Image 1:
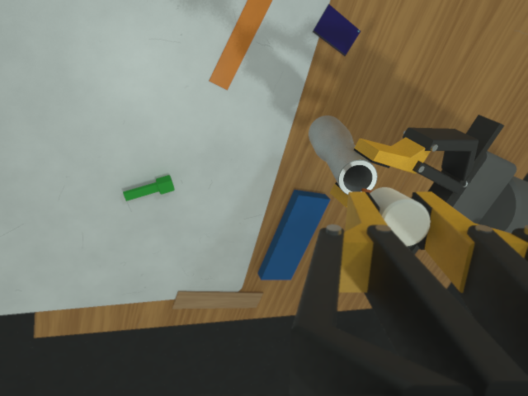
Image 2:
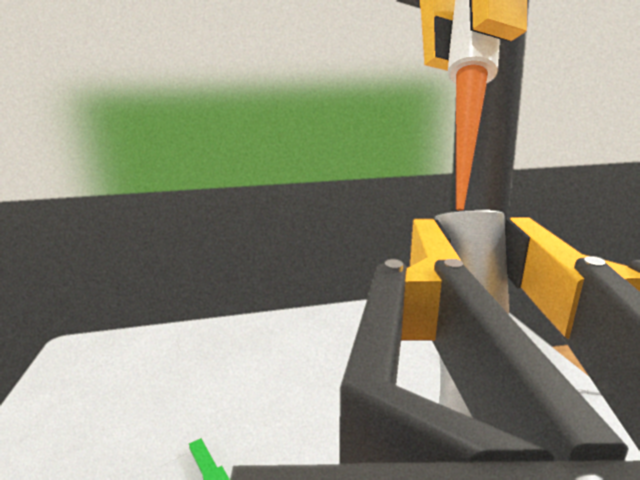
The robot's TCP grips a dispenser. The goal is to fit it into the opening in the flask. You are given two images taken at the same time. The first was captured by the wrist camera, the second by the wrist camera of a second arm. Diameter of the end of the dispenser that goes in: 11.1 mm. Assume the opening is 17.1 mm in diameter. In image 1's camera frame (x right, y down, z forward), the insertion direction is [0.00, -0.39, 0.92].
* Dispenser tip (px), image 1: (363, 190)
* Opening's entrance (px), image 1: (357, 178)
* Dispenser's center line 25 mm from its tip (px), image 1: (371, 196)
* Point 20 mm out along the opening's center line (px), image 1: (366, 191)
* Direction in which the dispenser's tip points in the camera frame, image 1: [0.09, -0.16, 0.98]
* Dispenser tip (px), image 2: (460, 209)
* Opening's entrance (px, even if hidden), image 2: (468, 215)
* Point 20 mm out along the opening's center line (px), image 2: (465, 158)
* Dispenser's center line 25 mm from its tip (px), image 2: (465, 142)
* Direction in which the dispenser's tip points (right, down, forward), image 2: [-0.17, 0.95, -0.27]
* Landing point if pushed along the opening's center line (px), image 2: (460, 213)
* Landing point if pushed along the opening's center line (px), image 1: (362, 189)

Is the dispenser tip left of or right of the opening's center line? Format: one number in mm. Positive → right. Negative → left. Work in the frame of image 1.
3.5

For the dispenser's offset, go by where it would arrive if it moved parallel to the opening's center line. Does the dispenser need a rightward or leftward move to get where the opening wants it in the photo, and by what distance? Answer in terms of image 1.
Leftward, 3.5 mm

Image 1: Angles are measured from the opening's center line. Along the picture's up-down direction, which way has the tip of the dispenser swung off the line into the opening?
Downward

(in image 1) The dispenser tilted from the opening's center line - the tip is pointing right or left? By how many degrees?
Right, 5 degrees

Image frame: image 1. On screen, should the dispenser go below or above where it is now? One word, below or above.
above

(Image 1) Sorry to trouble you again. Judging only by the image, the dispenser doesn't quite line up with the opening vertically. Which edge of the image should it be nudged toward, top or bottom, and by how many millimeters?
Top, 6.7 mm
